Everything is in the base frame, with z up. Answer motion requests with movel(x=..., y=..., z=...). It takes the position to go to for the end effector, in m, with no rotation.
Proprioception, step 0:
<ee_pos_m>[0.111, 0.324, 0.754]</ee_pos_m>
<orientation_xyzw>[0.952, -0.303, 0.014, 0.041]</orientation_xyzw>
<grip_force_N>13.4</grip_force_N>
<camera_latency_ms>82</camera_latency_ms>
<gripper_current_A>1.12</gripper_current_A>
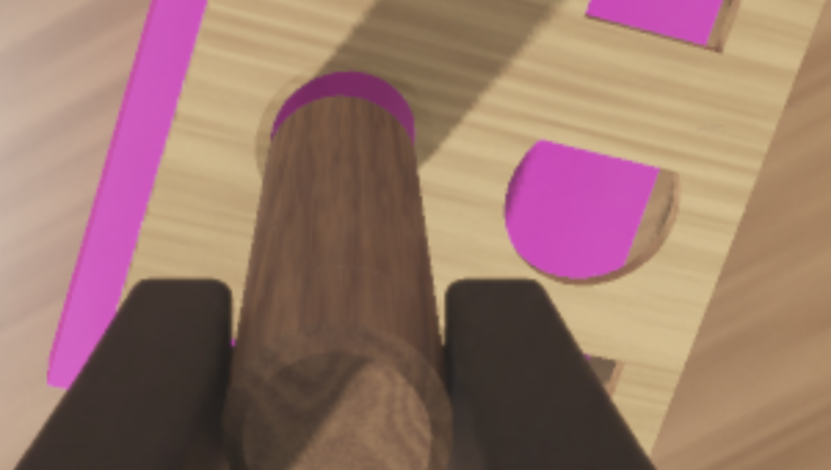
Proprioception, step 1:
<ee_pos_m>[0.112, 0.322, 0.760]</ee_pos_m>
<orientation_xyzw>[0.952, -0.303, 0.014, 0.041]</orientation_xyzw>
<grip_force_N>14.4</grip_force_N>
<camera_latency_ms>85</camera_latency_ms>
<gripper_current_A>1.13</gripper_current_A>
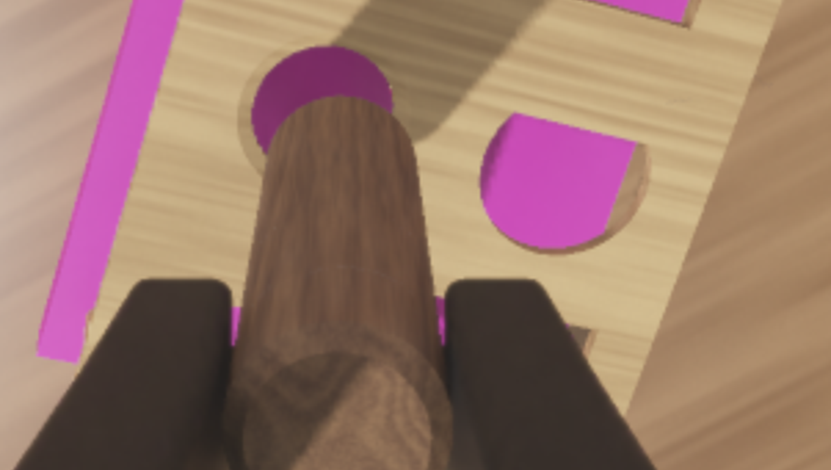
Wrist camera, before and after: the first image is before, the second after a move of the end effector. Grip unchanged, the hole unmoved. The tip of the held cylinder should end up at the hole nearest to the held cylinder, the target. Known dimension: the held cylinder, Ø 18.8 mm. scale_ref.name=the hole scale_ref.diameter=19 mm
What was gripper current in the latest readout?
1.13 A
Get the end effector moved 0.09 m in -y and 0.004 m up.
movel(x=0.112, y=0.232, z=0.764)
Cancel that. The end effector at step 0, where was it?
[0.111, 0.324, 0.754]
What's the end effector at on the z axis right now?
0.760 m
